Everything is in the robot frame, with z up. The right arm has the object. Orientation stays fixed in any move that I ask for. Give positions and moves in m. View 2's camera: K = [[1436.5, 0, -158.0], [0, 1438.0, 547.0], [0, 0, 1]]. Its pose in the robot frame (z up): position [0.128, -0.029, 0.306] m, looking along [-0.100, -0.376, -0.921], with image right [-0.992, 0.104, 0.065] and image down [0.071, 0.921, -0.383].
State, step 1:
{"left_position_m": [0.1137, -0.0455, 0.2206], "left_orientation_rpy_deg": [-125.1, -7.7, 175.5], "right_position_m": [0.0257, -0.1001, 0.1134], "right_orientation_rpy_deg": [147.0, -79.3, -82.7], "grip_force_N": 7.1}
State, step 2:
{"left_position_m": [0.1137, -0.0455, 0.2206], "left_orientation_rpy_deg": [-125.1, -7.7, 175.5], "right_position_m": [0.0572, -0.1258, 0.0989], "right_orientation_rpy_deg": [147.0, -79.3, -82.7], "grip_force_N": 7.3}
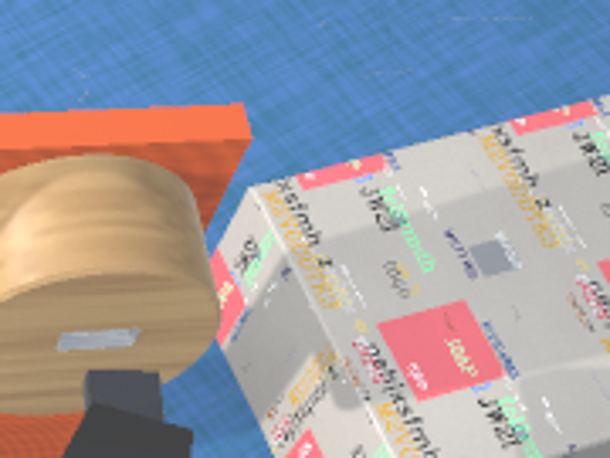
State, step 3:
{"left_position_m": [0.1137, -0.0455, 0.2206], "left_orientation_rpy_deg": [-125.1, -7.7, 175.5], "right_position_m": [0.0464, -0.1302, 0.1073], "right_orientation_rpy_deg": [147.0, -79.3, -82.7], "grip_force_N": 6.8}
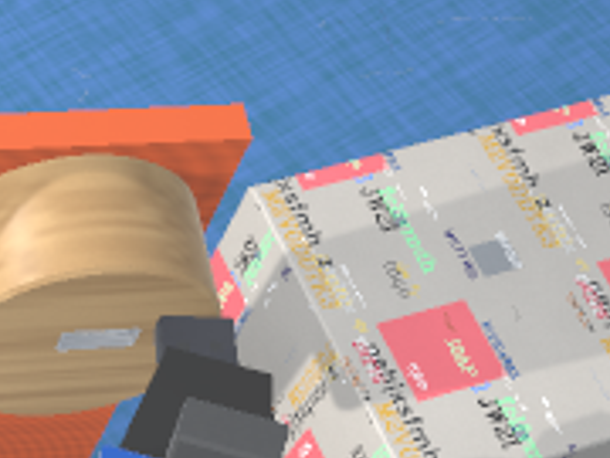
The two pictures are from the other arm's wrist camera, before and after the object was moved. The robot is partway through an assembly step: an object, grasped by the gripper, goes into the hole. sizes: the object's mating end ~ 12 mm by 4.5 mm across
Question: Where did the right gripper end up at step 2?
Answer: [0.0572, -0.1258, 0.0989]
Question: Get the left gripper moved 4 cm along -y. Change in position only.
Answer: [0.0000, -0.0400, 0.0000]
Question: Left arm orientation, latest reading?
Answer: [-125.1, -7.7, 175.5]
